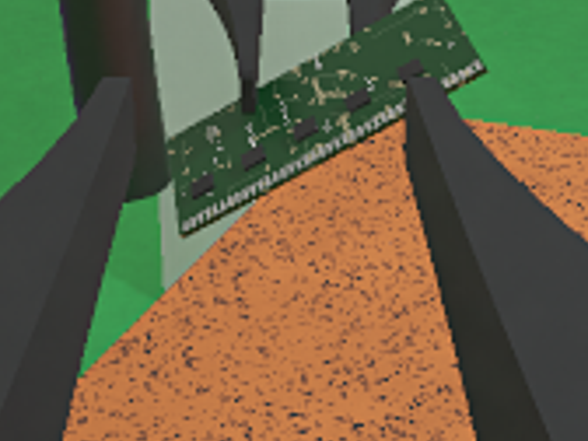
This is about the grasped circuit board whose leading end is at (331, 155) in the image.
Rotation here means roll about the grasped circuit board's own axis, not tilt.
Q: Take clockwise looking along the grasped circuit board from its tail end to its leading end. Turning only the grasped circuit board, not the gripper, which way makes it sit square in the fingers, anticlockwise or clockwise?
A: Anticlockwise

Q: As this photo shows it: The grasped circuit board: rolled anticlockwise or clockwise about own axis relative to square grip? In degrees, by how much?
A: Anticlockwise, 27°

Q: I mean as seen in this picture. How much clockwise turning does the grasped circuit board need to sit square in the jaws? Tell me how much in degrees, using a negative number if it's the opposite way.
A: 27
